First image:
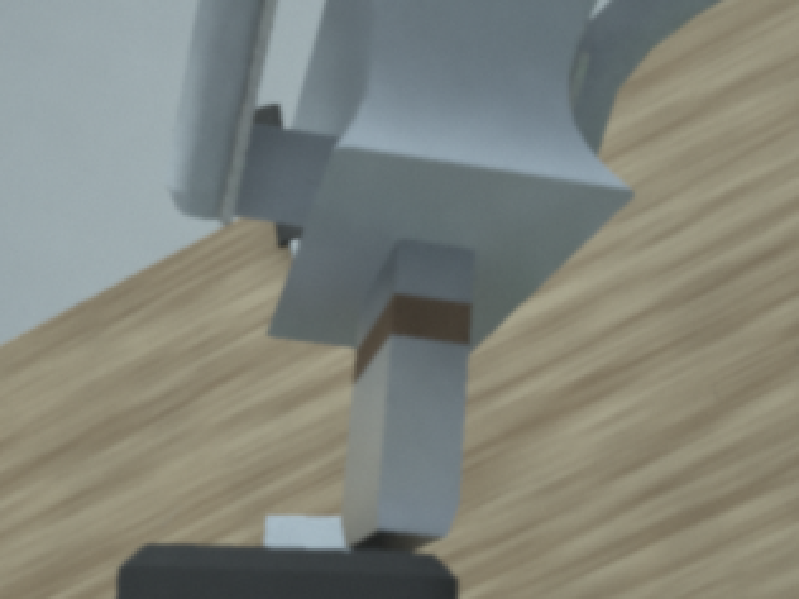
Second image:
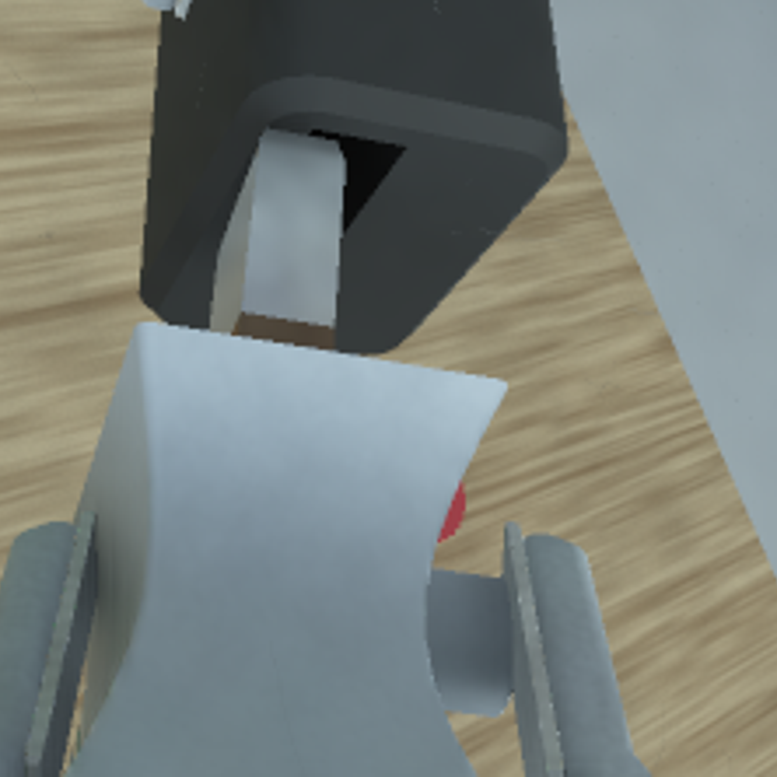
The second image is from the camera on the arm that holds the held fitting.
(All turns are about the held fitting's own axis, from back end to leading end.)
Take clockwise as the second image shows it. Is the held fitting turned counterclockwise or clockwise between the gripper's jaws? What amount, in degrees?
clockwise, 12.0 degrees
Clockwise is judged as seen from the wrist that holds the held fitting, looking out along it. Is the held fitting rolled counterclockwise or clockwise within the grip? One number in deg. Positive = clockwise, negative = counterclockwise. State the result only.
12.0
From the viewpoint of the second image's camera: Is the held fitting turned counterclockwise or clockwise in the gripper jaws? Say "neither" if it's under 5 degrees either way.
clockwise
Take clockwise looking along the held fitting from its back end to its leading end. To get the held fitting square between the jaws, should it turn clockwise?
no
